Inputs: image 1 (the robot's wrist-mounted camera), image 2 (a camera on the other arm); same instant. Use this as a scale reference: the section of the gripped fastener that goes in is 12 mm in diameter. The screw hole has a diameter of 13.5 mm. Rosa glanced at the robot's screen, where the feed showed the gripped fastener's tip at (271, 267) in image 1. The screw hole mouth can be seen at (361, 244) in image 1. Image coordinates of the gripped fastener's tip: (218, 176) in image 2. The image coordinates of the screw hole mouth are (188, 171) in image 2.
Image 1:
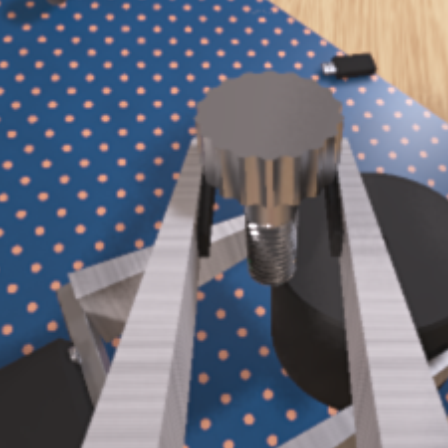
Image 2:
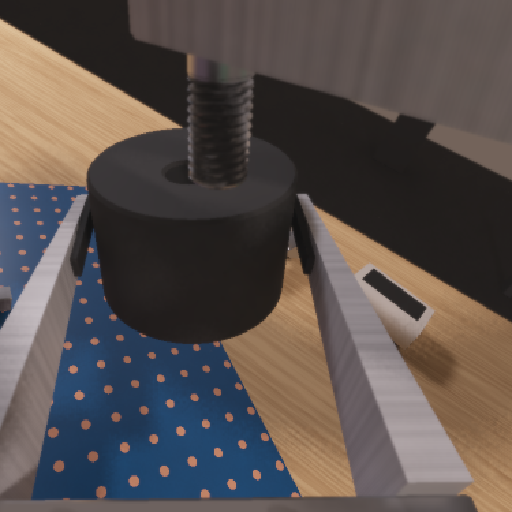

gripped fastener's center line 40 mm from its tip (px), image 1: (269, 139)
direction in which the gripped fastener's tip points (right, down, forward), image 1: [-0.01, 0.77, 0.64]
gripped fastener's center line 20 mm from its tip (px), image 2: (220, 75)
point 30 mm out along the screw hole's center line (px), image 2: (187, 62)
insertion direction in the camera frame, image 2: [0.00, 0.85, 0.53]
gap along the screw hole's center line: 15.0 mm
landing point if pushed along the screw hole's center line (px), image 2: (216, 237)
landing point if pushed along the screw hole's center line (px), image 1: (271, 305)

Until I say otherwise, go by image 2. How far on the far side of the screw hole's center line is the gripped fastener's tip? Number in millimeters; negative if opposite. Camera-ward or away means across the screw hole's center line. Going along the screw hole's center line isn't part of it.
-31.7

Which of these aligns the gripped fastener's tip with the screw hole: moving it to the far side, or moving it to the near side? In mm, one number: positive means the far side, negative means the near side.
31.7
